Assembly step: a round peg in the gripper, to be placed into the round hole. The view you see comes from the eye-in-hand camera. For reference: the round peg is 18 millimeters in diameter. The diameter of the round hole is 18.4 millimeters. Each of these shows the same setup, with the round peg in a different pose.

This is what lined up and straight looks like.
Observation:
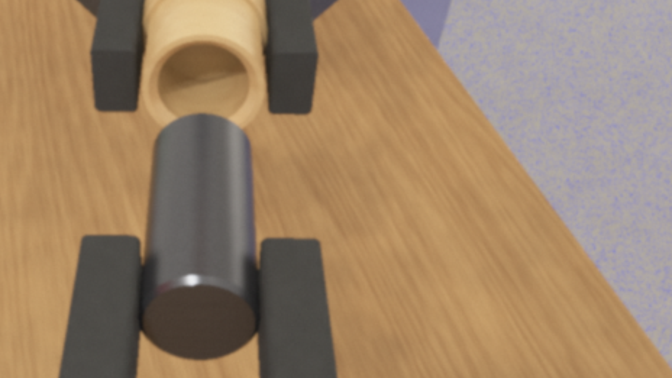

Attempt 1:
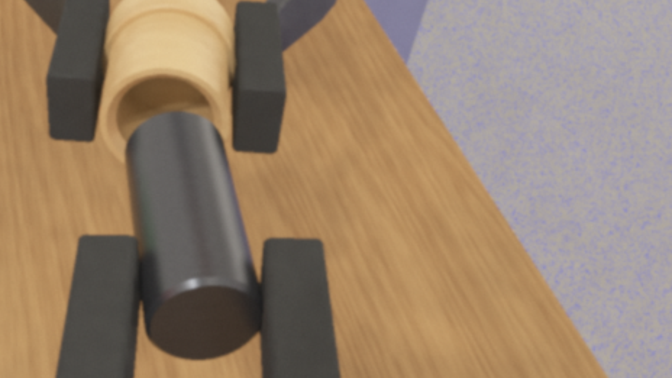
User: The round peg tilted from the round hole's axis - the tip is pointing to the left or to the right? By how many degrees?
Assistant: left, 8°
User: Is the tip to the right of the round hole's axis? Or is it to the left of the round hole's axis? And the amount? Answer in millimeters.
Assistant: right, 2.1 mm
